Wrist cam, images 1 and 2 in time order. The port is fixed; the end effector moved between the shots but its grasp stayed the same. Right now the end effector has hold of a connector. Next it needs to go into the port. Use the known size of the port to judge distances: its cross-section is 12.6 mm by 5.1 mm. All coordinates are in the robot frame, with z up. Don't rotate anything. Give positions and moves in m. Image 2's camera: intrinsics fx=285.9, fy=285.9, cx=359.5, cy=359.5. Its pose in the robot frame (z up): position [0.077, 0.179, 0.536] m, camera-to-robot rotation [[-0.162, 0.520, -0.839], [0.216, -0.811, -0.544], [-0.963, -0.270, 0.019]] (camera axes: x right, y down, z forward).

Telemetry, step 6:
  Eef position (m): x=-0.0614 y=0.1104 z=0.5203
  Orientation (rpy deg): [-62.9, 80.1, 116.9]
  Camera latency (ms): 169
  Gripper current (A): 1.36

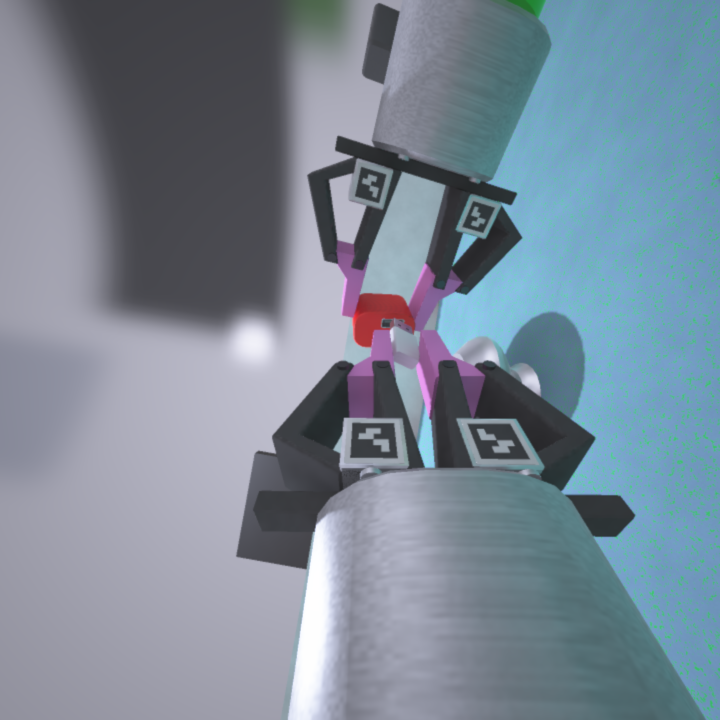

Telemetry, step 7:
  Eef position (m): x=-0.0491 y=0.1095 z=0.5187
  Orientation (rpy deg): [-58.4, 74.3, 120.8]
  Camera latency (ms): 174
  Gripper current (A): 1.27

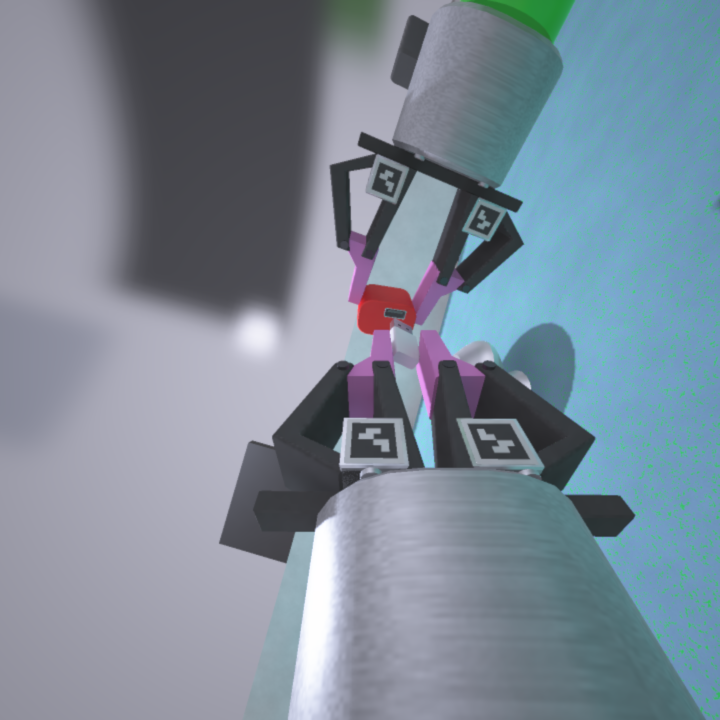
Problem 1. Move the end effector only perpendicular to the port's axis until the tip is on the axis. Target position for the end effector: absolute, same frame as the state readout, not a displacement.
x=-0.0489 y=0.1078 z=0.5200
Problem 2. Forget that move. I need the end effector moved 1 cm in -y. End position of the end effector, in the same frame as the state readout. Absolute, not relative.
x=-0.0491 y=0.0995 z=0.5187
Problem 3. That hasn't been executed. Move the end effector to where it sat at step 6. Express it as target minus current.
x=-0.0123 y=0.0009 z=0.0016
